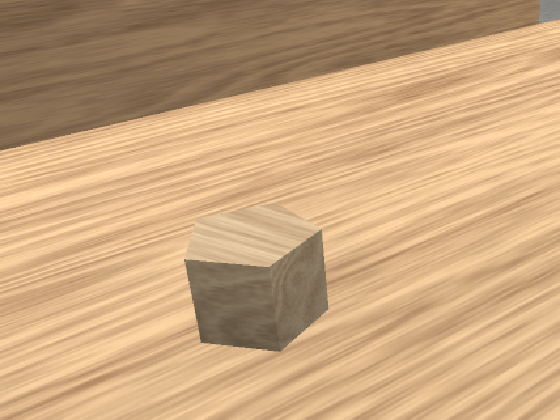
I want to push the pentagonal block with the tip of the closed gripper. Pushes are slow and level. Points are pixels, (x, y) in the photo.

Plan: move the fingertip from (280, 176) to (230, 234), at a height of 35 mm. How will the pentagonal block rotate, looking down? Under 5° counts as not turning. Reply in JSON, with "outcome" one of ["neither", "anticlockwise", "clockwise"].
{"outcome": "anticlockwise"}
